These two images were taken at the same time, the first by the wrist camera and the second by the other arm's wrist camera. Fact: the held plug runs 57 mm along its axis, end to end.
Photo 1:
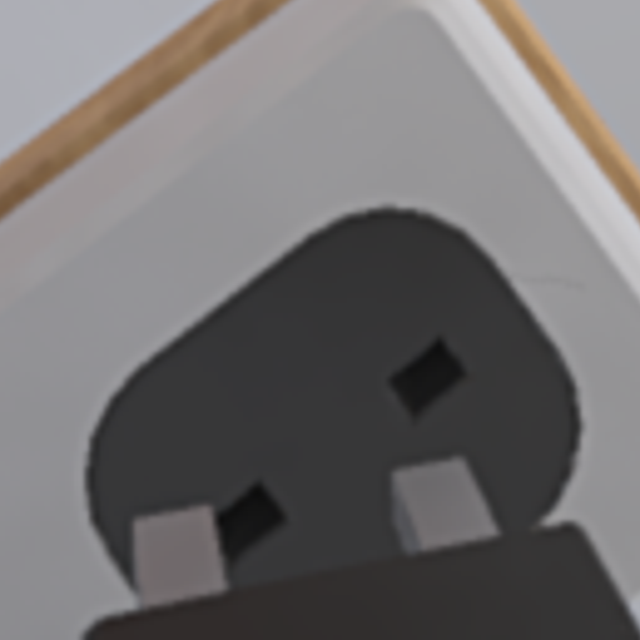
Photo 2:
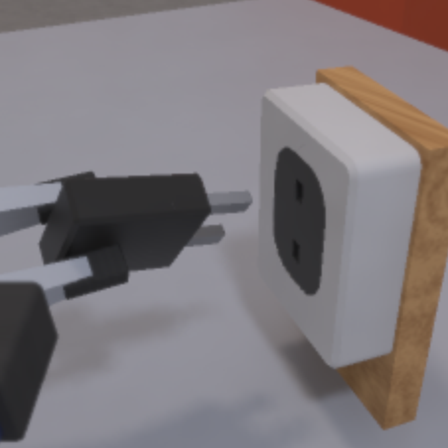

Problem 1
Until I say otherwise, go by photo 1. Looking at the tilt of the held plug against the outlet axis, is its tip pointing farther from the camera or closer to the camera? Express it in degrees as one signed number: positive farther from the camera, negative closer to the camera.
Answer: 1
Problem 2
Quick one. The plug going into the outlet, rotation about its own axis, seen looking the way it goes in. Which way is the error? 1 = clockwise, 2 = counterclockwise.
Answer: 1
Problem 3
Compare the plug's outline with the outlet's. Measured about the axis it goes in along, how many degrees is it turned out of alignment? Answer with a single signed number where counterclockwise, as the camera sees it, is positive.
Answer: -35 degrees
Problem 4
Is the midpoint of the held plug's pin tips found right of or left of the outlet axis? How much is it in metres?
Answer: 0.003 m left
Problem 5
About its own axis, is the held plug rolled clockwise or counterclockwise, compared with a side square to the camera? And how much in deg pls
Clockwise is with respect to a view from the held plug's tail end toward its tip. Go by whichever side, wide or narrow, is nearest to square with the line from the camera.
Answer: 15° clockwise
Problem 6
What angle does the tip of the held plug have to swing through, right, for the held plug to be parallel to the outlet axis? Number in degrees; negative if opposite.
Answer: 11
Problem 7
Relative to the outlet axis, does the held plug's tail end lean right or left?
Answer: Right
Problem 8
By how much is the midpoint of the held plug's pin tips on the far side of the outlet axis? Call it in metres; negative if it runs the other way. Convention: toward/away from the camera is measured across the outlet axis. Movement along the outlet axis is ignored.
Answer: -0.007
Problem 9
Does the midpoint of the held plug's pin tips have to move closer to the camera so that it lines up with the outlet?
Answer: No
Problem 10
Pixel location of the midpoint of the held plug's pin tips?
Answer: [302, 509]
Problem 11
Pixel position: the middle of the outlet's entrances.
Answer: [336, 452]
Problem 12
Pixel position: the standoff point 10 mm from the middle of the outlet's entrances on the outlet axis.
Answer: [336, 520]
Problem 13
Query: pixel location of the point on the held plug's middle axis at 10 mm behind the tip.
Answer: [324, 588]
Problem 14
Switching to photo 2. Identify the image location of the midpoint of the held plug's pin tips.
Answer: [234, 218]
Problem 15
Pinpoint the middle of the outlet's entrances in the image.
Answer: [297, 222]
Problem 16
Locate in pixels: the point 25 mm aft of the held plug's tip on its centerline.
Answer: [161, 224]
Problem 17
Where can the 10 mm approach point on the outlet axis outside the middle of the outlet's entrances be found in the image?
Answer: [269, 228]
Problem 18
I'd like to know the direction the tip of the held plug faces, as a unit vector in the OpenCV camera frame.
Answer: [0.83, -0.14, 0.55]
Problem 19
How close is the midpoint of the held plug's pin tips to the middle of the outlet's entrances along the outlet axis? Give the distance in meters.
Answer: 0.019 m
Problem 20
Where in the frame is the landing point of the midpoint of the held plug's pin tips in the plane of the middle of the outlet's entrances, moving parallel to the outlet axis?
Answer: [287, 208]
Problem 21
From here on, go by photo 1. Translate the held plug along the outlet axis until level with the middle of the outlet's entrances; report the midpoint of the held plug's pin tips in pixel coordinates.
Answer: [305, 380]
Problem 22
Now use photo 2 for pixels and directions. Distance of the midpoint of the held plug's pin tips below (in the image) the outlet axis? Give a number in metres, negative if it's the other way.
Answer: -0.005
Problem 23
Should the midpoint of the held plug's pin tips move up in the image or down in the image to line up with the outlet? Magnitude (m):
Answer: 0.005 m down
